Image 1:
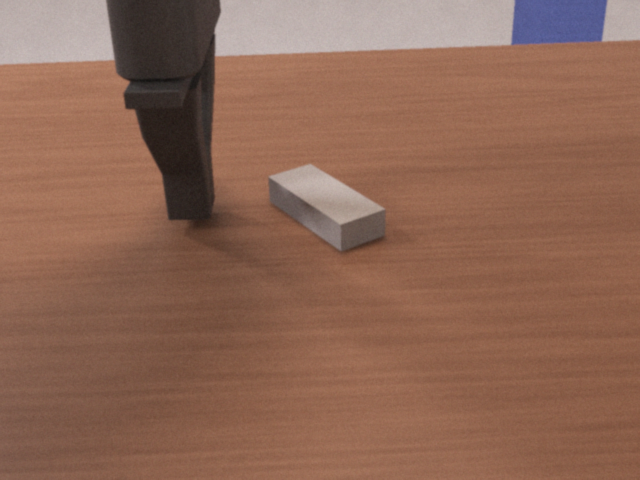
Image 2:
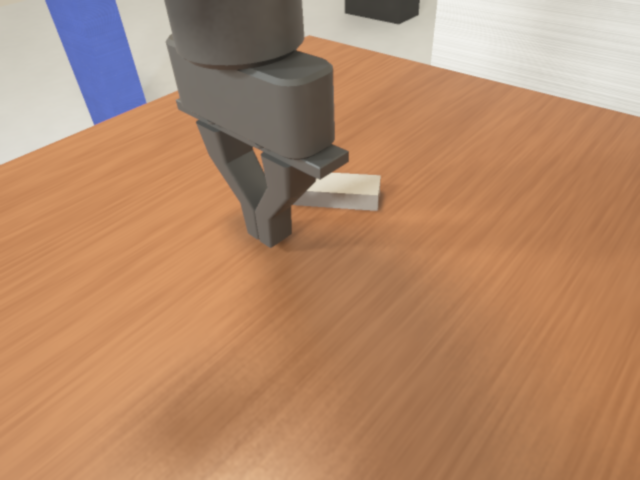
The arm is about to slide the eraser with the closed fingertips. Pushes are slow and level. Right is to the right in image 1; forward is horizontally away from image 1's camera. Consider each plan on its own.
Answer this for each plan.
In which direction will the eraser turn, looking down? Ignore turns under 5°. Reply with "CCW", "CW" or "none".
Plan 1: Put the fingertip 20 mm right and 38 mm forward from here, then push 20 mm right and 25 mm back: none
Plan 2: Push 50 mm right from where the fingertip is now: CW
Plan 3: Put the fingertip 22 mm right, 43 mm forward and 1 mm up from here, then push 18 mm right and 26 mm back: none
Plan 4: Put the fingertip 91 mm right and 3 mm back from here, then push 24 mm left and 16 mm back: CW
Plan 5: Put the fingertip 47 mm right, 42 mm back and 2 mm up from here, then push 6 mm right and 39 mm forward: CCW
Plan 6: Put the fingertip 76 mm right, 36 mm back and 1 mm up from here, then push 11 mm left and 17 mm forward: none
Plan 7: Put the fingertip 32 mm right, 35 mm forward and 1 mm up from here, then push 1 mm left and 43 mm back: CCW
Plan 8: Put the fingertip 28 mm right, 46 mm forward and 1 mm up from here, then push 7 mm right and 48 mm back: CCW
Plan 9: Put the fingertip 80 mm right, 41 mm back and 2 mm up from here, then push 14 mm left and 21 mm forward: none
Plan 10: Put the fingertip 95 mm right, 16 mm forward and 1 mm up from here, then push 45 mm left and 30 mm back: CW
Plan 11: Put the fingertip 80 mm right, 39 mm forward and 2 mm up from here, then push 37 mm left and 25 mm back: CCW
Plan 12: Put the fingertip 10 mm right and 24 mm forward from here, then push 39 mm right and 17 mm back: CW
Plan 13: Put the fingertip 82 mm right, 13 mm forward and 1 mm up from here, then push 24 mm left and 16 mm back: CW
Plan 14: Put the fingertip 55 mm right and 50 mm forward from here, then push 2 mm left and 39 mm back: CCW
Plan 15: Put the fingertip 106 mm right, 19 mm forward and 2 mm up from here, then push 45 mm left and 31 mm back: CW
